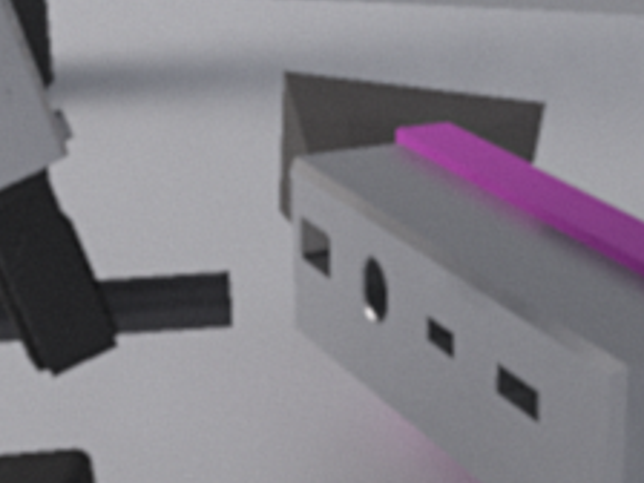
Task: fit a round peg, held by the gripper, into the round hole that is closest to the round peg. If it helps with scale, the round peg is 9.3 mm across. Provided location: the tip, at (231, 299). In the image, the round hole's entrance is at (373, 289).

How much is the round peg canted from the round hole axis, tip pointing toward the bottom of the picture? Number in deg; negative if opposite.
+5
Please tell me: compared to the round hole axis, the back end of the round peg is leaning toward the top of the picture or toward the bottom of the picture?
up
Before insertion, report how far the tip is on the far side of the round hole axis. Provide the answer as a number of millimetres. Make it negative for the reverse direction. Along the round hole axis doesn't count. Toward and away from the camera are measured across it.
+5.2
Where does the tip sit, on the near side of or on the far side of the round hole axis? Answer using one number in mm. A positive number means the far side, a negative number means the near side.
+5.2
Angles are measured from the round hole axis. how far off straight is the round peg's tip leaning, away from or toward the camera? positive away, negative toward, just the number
-17°
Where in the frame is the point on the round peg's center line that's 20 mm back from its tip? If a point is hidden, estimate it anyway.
(106, 307)
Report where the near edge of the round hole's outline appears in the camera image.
(386, 287)
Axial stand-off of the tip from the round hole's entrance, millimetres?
22.7 mm
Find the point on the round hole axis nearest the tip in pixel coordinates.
(243, 310)
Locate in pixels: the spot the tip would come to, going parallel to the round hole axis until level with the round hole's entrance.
(359, 278)
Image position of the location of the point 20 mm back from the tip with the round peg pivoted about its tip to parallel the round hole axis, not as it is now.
(111, 318)
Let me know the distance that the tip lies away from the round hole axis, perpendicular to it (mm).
5.6
